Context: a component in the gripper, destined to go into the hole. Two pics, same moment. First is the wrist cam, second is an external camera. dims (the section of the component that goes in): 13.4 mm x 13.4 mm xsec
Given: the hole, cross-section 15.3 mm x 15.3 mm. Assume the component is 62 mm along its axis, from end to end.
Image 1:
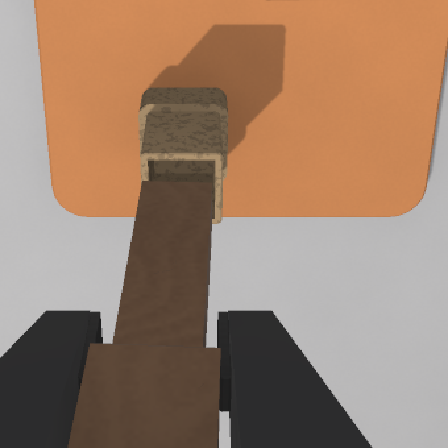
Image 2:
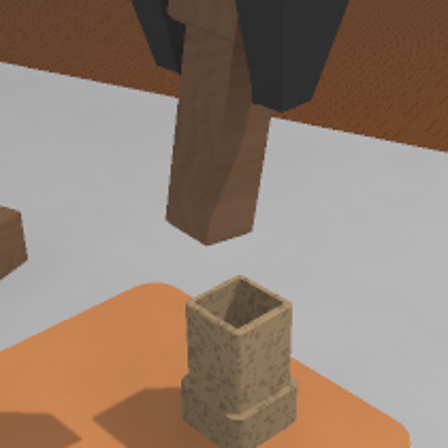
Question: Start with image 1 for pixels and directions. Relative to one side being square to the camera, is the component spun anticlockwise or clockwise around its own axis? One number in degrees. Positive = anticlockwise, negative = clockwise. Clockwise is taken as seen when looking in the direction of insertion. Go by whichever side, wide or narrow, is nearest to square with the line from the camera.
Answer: 6

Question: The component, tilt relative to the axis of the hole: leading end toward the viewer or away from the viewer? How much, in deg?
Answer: 9 degrees toward

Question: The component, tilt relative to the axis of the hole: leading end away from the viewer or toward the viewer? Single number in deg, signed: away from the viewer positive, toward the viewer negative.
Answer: -9

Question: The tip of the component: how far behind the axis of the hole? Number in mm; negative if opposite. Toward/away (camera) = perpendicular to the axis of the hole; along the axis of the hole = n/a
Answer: -9.2

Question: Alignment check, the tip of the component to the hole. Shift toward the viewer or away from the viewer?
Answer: Away

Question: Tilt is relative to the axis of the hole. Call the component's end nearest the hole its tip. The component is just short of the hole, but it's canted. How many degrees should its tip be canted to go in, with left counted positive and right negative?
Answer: +2°

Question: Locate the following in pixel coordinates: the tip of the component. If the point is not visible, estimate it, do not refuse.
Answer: (178, 206)

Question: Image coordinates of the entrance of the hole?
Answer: (181, 189)

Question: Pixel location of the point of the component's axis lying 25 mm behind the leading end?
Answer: (167, 297)

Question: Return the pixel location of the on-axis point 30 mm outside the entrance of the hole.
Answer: (179, 264)

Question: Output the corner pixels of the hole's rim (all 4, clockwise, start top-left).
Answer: (147, 160), (215, 160), (214, 218), (149, 218)

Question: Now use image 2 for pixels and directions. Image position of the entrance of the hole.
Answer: (238, 302)

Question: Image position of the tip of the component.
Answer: (208, 229)

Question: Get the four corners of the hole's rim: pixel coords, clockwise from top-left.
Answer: (193, 302), (239, 278), (284, 302), (237, 329)

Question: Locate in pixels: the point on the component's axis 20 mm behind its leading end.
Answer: (220, 141)

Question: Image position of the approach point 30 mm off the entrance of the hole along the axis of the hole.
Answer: (238, 187)

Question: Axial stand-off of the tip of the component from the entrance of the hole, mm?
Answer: 23.4 mm

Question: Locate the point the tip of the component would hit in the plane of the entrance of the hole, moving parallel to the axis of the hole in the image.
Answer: (210, 318)

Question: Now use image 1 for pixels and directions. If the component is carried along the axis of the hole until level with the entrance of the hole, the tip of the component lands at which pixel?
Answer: (180, 153)

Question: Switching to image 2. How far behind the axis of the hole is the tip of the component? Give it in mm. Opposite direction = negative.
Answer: -6.4

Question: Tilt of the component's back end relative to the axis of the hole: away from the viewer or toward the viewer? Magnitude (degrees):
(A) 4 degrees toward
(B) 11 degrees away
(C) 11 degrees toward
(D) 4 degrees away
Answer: D

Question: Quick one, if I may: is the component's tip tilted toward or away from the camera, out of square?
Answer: Toward
